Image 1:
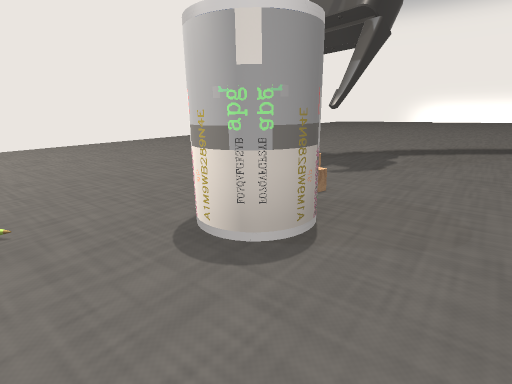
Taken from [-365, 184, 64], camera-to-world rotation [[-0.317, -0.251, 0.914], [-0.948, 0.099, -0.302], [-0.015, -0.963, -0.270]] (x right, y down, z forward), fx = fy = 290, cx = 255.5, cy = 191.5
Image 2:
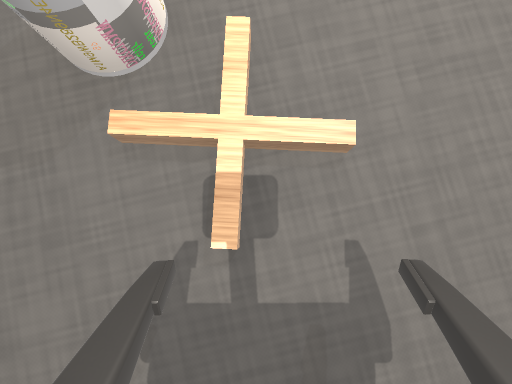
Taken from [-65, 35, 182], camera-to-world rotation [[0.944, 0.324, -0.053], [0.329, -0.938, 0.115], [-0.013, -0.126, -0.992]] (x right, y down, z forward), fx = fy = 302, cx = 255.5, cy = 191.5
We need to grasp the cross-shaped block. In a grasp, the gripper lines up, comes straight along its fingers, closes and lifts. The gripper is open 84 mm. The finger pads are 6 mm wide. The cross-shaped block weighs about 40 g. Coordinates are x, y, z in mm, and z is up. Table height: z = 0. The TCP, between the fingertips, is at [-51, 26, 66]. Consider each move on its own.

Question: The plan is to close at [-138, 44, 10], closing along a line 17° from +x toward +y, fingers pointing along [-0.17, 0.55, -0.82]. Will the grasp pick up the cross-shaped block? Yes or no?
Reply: No

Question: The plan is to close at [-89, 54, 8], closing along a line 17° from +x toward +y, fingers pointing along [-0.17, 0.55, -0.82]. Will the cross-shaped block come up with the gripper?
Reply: Yes

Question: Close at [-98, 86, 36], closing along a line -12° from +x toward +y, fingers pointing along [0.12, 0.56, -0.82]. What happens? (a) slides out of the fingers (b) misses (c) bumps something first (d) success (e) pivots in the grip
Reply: b

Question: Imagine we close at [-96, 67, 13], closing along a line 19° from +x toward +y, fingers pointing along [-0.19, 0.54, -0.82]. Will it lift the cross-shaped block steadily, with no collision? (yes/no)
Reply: yes

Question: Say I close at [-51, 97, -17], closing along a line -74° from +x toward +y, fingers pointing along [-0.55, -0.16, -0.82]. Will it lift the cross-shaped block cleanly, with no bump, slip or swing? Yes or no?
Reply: No

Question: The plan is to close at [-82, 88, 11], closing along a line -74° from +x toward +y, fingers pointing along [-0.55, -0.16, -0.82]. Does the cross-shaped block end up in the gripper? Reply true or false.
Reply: true
